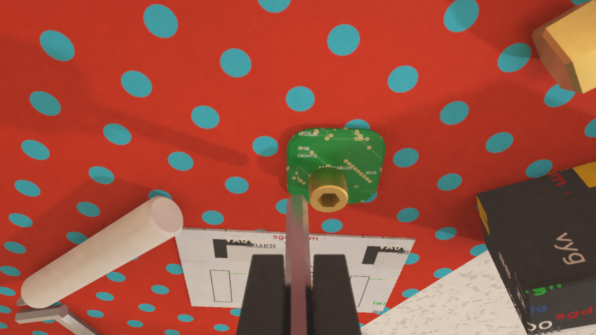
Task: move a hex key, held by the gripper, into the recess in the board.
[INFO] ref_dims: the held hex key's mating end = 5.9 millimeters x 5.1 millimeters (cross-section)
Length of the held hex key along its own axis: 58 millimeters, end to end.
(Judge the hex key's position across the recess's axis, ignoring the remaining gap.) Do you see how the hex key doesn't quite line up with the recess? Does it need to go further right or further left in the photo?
It needs to go further right.
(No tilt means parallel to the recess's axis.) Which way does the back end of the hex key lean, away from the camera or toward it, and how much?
Toward the camera, 7 degrees.
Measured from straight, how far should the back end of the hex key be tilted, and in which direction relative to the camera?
7°, away from the camera
